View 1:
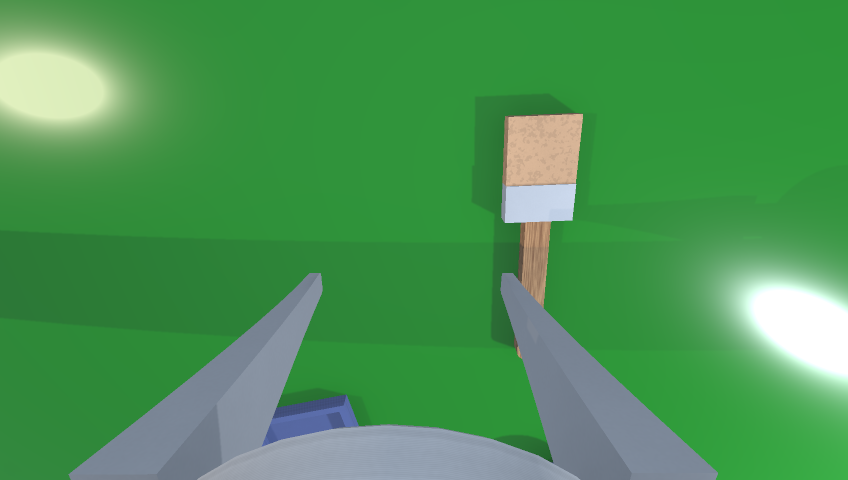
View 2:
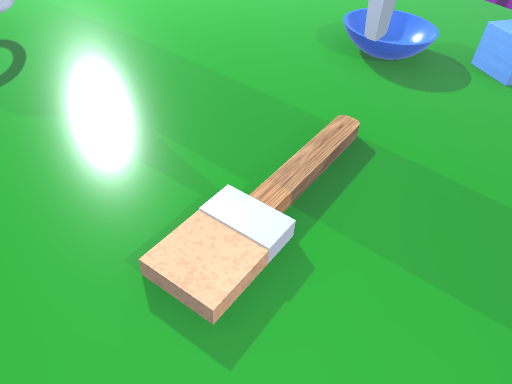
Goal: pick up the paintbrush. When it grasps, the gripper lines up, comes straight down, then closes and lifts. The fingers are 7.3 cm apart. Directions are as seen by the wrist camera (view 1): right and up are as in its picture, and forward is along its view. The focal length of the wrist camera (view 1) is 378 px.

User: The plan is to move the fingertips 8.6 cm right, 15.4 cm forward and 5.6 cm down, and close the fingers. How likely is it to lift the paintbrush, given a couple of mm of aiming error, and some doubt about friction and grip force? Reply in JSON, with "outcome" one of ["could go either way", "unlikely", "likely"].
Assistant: {"outcome": "likely"}

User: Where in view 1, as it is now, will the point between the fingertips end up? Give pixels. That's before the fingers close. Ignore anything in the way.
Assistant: (523, 329)

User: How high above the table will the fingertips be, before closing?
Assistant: 0.4 cm

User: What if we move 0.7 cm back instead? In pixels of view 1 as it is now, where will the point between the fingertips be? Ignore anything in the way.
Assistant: (411, 284)

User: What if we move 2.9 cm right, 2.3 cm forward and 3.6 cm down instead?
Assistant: (474, 353)

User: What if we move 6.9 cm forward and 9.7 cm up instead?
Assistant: (415, 105)

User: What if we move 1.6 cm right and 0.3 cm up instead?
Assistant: (450, 273)

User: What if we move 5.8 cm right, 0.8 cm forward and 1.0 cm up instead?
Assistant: (547, 255)

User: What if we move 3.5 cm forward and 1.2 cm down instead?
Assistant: (413, 297)

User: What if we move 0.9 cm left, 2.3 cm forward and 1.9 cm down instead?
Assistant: (394, 316)

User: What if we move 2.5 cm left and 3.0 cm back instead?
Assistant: (332, 291)
